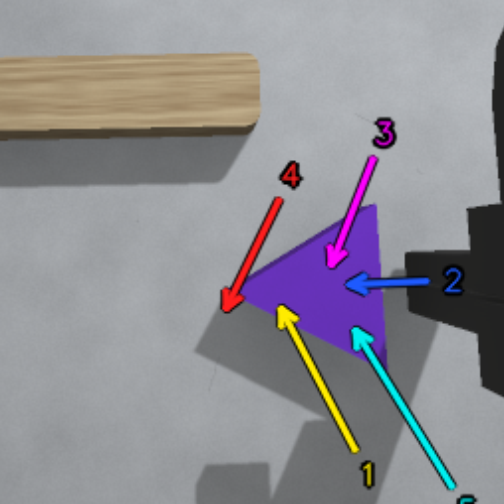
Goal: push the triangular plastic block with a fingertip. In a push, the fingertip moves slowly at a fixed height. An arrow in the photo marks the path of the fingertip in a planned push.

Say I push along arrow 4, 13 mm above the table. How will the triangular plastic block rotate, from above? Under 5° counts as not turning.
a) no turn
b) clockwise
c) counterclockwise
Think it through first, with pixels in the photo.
The push goes from [278, 200] to [226, 308].
In the photo, it goes mostly down.
The center of mass is at [325, 286].
The push's line passes left of the center of mass.
Pushing down, left of the center of mass, turns it counterclockwise.
Answer: c
